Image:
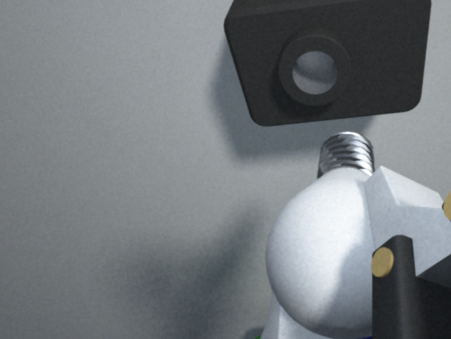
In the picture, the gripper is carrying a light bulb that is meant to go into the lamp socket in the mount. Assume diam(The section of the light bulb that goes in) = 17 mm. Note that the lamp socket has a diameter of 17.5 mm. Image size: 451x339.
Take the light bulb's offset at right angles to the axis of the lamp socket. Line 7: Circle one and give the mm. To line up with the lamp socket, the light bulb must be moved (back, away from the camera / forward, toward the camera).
Forward, toward the camera, 5 mm
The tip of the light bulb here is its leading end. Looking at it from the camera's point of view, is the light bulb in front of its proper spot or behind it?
behind
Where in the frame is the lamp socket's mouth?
(315, 73)
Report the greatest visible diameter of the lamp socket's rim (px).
45 px
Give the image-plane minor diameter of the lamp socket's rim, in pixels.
43 px
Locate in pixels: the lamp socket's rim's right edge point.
(337, 72)
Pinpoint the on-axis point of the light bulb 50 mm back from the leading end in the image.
(343, 299)
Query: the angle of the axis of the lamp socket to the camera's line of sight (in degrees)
26.8 degrees
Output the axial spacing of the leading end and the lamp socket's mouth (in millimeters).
43 mm
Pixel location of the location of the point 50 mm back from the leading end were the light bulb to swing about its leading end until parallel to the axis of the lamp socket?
(360, 299)
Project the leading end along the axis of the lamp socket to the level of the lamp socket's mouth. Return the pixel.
(339, 82)
